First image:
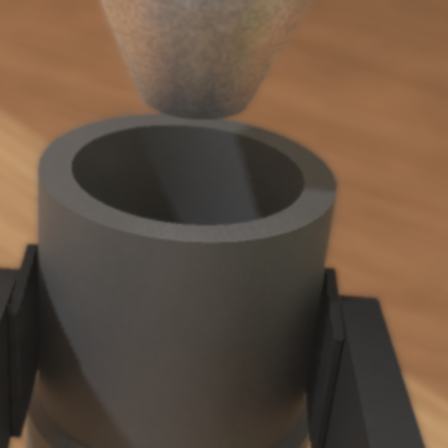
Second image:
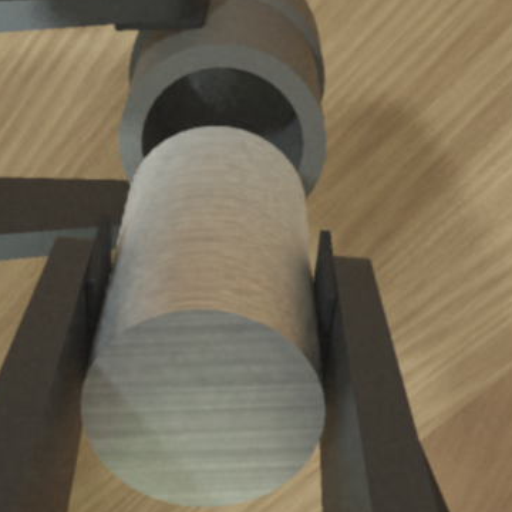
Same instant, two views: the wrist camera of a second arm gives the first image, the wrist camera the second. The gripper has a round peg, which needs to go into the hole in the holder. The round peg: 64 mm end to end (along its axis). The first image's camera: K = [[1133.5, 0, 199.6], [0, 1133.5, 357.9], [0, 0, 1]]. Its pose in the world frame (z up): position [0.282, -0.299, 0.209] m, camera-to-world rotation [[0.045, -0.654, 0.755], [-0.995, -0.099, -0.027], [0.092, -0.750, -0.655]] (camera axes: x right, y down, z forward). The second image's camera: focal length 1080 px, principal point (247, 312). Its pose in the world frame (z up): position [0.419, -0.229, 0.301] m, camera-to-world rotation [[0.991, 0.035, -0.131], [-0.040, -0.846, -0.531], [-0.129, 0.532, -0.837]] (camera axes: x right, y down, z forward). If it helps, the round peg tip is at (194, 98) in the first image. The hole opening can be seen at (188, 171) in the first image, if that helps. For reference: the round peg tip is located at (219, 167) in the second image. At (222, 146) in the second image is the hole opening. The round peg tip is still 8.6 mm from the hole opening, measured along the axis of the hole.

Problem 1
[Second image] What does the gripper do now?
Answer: It's lined up and straight, so guide it straight in.
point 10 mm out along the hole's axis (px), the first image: (195, 84)
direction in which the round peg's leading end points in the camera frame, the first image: [-0.08, 0.83, 0.56]
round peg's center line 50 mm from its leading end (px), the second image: (207, 343)
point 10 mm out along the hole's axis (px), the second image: (220, 171)
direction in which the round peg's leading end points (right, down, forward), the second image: [0.01, -0.52, 0.86]
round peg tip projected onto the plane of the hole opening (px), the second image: (221, 146)
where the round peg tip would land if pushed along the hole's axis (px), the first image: (188, 171)
